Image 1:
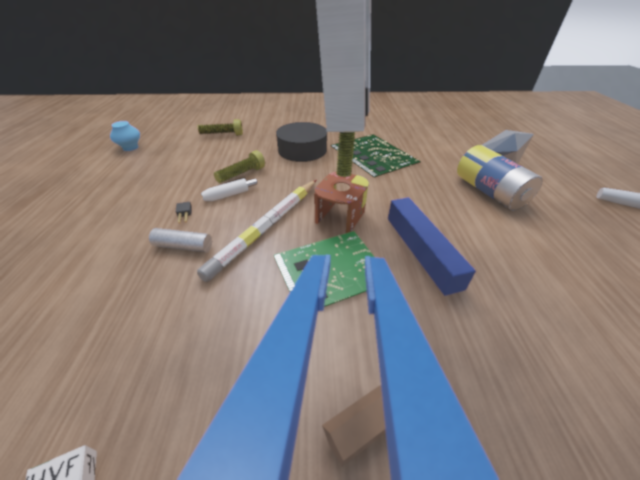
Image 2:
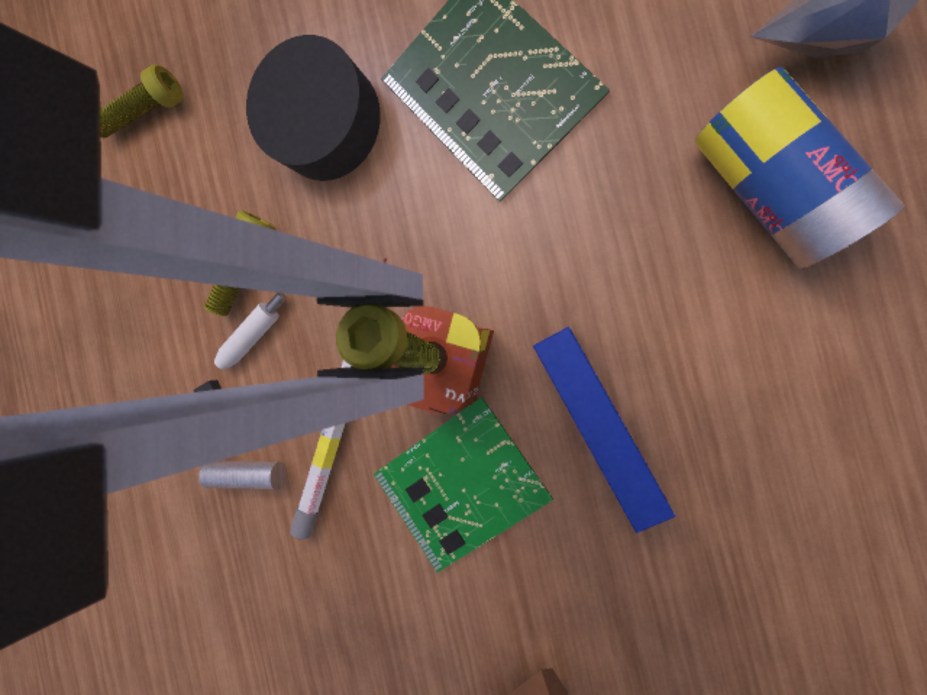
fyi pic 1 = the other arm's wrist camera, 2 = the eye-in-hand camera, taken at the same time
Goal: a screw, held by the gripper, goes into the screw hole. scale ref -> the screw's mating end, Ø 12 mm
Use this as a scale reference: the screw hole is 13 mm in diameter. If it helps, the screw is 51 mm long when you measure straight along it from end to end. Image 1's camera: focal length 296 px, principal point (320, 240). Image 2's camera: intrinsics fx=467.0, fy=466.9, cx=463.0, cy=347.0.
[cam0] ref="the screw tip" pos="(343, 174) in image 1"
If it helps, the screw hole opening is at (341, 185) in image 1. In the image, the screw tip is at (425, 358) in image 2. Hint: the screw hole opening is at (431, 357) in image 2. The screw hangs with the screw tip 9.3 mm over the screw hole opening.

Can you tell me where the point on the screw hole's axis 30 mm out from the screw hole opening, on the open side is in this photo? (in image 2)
(402, 361)

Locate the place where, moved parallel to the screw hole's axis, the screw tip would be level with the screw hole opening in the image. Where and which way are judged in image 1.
(343, 185)

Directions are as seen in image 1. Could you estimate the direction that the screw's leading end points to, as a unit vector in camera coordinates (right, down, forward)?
[-0.03, 0.84, 0.54]

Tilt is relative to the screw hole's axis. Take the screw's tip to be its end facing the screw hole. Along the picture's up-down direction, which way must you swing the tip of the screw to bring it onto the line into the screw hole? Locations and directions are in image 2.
Upward

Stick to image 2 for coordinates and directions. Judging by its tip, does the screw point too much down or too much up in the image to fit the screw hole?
down

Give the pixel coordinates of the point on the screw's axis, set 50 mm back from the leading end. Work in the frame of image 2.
(366, 335)

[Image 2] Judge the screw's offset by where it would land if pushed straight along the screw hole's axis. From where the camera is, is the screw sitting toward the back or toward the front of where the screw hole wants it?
front

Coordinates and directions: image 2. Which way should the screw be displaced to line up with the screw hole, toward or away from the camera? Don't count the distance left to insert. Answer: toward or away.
away

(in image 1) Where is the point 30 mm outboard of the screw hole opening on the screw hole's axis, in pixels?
(343, 148)

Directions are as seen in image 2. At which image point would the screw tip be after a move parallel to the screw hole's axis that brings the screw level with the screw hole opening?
(433, 357)

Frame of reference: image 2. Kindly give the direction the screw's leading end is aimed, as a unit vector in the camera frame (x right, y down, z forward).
[0.25, 0.15, 0.96]

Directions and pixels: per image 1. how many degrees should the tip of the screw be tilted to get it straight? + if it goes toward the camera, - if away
-10°

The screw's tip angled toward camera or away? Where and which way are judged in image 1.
toward
